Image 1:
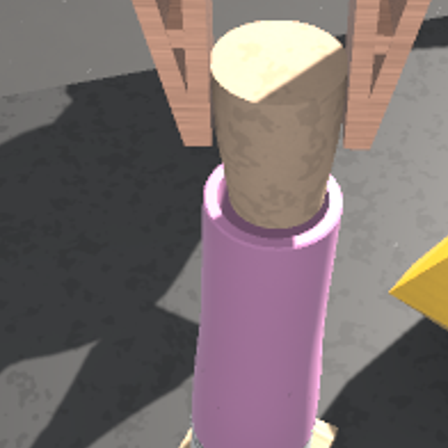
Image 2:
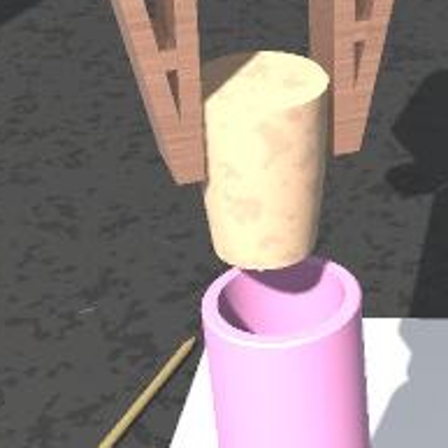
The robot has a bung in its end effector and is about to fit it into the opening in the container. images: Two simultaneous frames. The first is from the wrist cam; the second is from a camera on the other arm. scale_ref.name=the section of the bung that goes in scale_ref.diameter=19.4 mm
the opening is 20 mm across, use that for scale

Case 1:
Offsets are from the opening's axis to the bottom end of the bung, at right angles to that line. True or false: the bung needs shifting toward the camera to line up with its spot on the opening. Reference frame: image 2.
True
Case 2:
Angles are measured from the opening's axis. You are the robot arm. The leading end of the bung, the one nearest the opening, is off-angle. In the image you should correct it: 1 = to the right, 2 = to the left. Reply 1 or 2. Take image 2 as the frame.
1
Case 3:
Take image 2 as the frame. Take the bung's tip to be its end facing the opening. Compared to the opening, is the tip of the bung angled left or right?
Left.
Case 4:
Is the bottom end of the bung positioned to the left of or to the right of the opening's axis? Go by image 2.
left
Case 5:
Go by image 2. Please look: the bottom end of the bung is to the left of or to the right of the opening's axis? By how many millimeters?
left, 2 mm
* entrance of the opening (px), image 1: [273, 196]
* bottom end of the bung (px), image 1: [276, 194]
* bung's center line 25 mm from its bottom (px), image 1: [279, 76]
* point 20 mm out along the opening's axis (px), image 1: [281, 111]
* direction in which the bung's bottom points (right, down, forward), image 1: [-0.07, 0.72, 0.69]
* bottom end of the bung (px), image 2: [265, 241]
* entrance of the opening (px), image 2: [281, 297]
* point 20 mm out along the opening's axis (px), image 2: [271, 186]
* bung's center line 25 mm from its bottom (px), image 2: [259, 99]
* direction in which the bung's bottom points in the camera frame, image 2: [-0.03, 0.89, 0.45]
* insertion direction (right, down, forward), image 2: [0.02, 0.89, 0.46]
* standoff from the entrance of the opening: 7 mm
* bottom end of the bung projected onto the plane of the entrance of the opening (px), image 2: [268, 277]
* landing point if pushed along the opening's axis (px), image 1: [274, 221]
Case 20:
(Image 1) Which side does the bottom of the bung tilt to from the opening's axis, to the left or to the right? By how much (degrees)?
right, 2.8°
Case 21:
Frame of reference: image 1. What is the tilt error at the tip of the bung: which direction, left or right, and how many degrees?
Right, 2.8°
